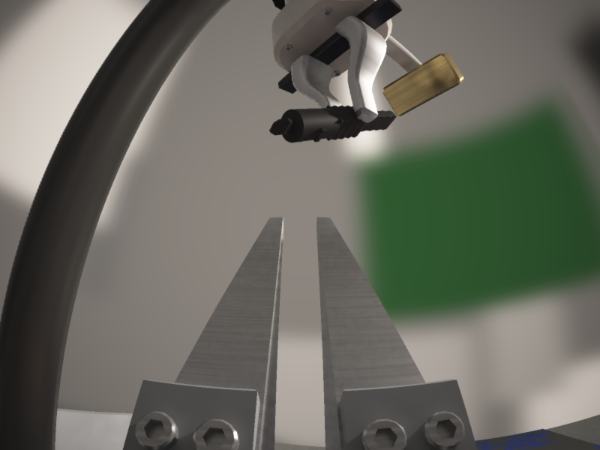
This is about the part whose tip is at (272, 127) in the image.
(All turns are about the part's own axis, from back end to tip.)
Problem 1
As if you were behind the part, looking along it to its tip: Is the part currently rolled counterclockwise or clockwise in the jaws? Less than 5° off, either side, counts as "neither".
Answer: clockwise
